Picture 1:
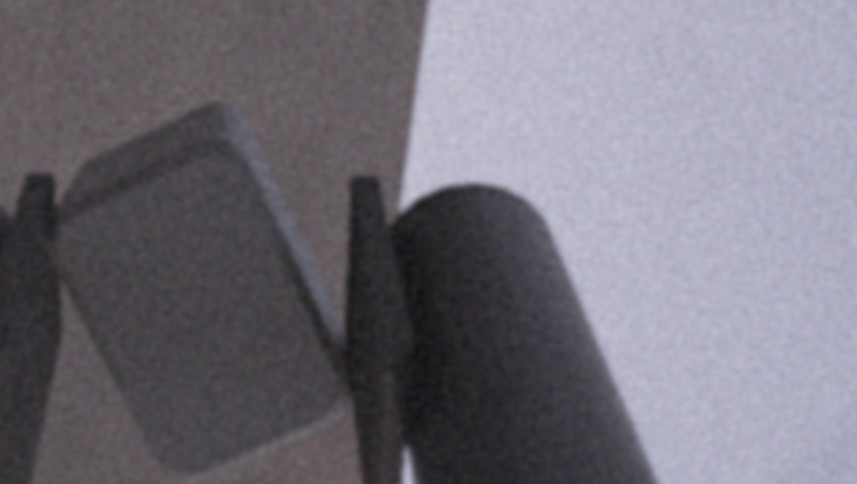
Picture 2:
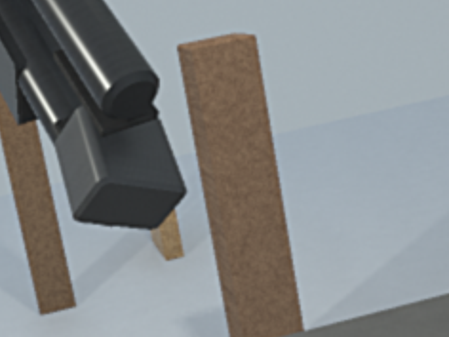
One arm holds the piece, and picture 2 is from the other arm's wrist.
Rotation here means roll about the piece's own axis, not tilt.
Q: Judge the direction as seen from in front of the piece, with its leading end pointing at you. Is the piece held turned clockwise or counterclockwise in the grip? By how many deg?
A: Clockwise, 26 degrees

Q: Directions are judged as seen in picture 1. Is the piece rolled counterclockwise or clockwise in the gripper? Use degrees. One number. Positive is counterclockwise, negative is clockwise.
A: 26

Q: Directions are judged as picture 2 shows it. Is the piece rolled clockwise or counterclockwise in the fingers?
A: Clockwise
